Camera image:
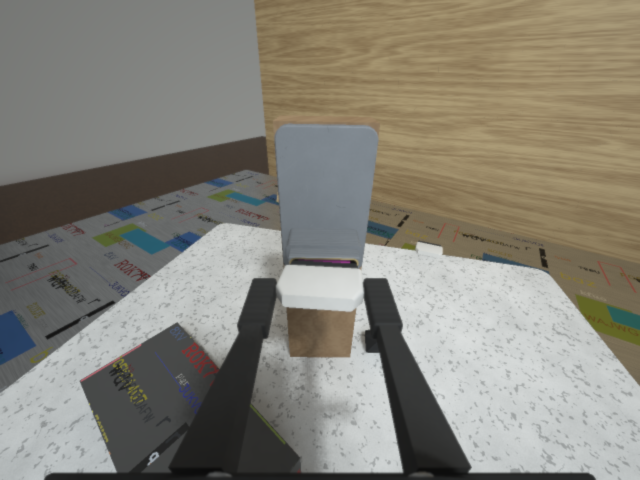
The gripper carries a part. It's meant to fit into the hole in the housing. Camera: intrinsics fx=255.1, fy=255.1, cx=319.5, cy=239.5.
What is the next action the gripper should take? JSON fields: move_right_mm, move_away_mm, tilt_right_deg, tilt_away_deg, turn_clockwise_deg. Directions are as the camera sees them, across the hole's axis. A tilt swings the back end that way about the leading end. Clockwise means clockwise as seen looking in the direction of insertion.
{"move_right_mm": 0.0, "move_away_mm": 2.2, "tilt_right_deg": 6, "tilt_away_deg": 8, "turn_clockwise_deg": 1}
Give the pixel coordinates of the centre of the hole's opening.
[324, 263]
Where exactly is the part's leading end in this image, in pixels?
[324, 265]
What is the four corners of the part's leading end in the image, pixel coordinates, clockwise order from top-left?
[291, 259], [357, 263], [356, 271], [291, 267]
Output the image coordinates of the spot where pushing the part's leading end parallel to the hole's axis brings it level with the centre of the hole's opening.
[323, 260]
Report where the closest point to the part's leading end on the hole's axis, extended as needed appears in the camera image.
[324, 269]
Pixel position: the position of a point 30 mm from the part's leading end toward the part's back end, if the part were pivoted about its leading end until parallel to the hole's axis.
[325, 310]
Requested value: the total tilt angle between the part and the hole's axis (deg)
9.5 degrees
